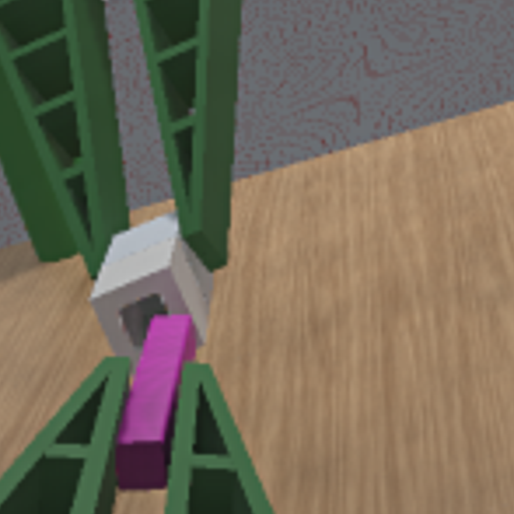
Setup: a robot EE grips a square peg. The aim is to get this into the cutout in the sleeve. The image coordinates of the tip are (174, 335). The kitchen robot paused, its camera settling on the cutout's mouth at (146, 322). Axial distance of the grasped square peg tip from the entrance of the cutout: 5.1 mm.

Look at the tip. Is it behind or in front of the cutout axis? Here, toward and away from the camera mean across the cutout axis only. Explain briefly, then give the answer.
Tip at (174, 335), cutout at (146, 322)
Gap along the axis ≈ 5.1 mm
Pushed straight in, it lands at (176, 321)
Its miss has a component of 8.6 px toward the viewer
Scale that way ≈ 5.17 px/mm
Offset = 8.6 / 5.17 = 1.7 mm
Answer: in front

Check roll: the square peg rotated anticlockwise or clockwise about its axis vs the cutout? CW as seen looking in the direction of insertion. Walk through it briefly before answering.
Across its tip, its midline runs from (153, 336) to (194, 333)
Matched to the cutout, that would run from (155, 342) to (192, 327)
So it's rolled about 18° clockwise
Answer: clockwise

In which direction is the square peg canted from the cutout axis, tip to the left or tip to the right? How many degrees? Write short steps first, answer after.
Tip at (174, 335)
30 mm back along its center line: (147, 439)
If it were straight, that would be at (153, 437)
The difference has a component of 5.6 px to the left
At about 6.53 px/mm, that's 5.6 / 6.53 = 0.9 mm
Its tail end leans asin(0.9 / 30) = 2° that way, so its tip points to the right
Answer: right, 2°

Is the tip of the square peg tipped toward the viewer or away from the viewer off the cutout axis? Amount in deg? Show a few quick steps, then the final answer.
Tip at (174, 335)
30 mm back along its center line: (147, 439)
If it were straight, that would be at (153, 437)
The difference has a component of 3.6 px away from the viewer
At about 6.35 px/mm, that's 3.6 / 6.35 = 0.6 mm
Its tail end leans asin(0.6 / 30) = 1° that way, so its tip points toward the viewer
Answer: toward, 1°

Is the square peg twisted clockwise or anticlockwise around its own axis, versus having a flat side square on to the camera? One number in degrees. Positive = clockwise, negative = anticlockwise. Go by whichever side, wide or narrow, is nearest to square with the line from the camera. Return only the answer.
-21
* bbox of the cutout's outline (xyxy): [116, 293, 176, 351]
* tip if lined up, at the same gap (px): (143, 336)
